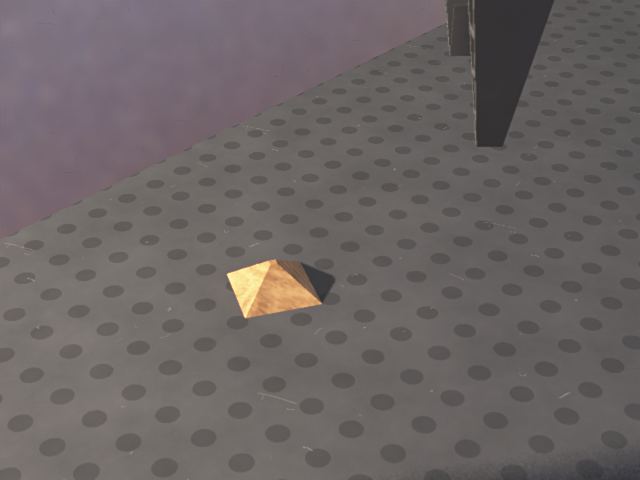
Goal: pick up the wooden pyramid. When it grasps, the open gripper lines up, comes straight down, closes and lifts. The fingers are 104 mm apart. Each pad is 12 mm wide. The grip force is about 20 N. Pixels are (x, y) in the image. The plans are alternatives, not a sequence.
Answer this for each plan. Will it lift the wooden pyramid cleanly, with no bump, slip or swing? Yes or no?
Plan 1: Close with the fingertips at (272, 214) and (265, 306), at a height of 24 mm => No
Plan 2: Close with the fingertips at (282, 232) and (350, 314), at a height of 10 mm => No
